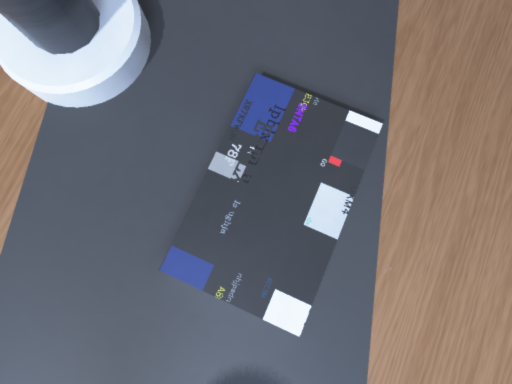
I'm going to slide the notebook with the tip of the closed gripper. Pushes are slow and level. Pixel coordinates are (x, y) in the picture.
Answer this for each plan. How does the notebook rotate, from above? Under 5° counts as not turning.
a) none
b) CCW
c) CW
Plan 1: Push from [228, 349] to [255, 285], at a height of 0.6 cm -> a
